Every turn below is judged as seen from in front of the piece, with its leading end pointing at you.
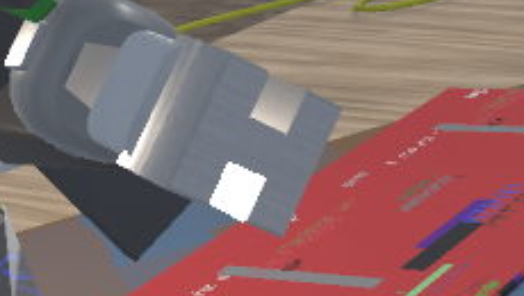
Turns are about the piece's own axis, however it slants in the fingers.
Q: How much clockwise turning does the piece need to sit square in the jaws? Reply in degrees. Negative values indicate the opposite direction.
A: 20
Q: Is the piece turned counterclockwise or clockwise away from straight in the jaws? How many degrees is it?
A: 20 degrees counterclockwise
